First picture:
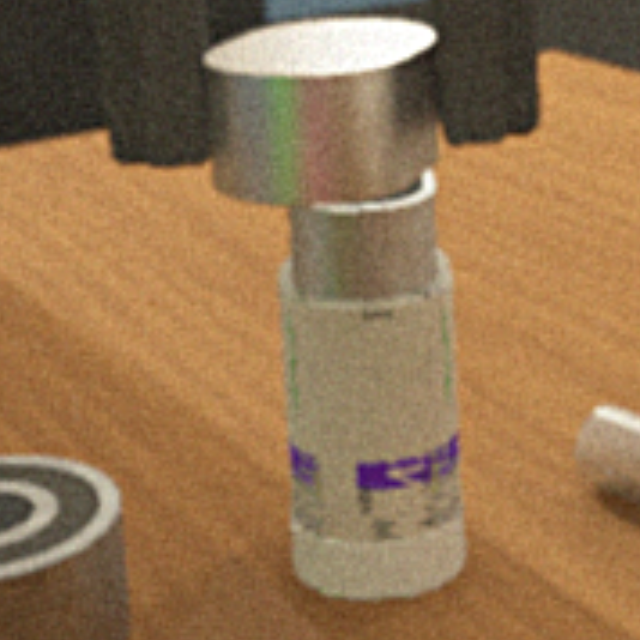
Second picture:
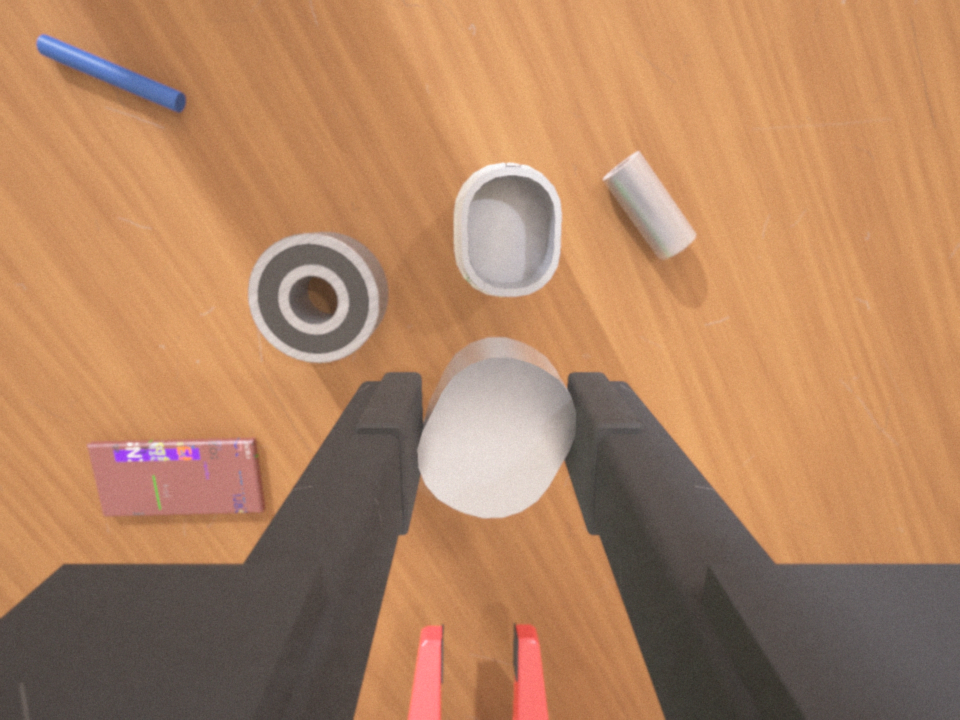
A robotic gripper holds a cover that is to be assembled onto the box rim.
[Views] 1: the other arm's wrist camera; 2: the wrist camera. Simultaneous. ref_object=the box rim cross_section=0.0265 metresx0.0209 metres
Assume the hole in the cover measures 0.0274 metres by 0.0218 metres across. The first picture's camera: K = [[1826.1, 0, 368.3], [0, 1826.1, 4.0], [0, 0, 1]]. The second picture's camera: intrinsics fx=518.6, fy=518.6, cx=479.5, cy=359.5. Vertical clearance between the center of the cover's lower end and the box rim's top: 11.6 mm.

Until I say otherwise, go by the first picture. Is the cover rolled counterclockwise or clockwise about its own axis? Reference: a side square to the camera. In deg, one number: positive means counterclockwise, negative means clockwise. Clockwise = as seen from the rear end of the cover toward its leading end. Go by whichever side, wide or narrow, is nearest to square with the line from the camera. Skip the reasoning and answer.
-26
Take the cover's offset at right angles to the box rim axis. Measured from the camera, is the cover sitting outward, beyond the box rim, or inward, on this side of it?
Inward
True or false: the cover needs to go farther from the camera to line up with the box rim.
True
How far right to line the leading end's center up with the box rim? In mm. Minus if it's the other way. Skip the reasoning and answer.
4.2
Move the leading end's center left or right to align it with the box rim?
Right
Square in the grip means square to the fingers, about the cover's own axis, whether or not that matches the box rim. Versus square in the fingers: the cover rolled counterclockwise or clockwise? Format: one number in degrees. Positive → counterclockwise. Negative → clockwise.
-26
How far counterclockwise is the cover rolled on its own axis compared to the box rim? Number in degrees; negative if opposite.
-26
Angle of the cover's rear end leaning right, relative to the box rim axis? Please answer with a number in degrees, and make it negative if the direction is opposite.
0
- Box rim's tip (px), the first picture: [359, 182]
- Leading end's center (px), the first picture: [327, 171]
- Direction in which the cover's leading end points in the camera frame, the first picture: [0.05, 0.98, 0.18]
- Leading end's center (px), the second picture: [492, 409]
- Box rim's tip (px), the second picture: [511, 233]
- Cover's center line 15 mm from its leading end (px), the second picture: [496, 439]
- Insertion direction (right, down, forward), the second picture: [-0.02, -0.26, 0.97]
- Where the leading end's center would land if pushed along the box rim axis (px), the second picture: [490, 391]
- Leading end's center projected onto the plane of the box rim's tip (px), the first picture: [332, 261]
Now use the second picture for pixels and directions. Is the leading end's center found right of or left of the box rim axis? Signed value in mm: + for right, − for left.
-4.2
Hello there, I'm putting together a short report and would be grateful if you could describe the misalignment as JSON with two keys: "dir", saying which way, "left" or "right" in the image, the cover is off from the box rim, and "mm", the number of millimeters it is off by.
{"dir": "left", "mm": 4.2}
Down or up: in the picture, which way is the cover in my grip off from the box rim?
down
